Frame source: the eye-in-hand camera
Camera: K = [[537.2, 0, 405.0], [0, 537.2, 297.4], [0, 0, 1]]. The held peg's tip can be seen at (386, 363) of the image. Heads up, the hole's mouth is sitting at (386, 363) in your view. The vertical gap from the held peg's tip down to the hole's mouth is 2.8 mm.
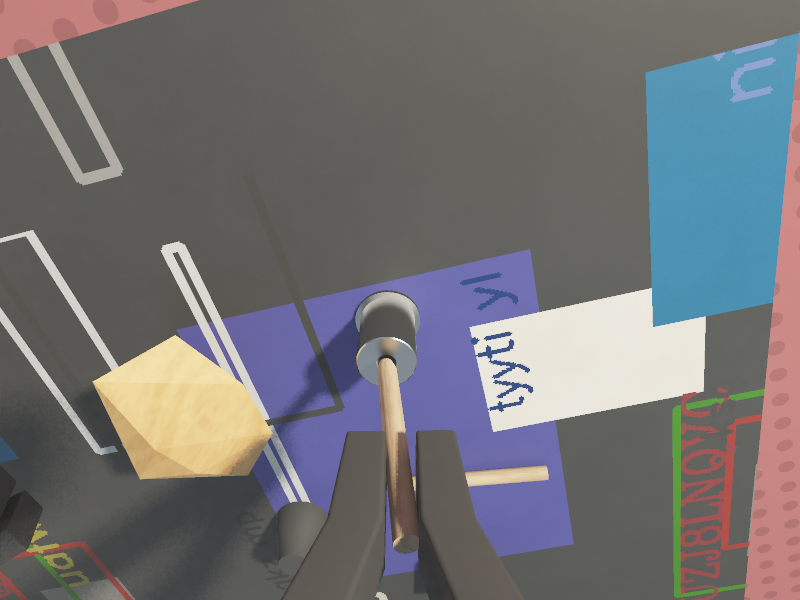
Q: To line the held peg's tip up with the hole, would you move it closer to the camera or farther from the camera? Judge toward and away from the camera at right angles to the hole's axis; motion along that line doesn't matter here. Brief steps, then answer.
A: Tip at (386, 363), hole at (386, 363)
Gap along the axis ≈ 2.8 mm
Pushed straight in, it lands at (386, 358)
Its miss has a component of 4.4 px closer to the camera
Scale that way ≈ 2.48 px/mm
Offset = 4.4 / 2.48 = 1.8 mm
=> farther
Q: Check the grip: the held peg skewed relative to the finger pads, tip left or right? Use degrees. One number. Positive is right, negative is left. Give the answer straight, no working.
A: -5
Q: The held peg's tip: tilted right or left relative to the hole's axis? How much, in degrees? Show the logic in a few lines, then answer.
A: Tip at (386, 363)
50 mm back along its center line: (400, 485)
If it were straight, that would be at (381, 485)
The difference has a component of 18.4 px right
At about 4.12 px/mm, that's 18.4 / 4.12 = 4.5 mm
Its tail end leans asin(4.5 / 50) = 5° that way, so its tip points left
=> left, 5 degrees
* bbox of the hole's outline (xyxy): [376, 354, 396, 371]
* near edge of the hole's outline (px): (386, 354)
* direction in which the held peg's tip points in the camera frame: [-0.10, -0.48, 0.87]
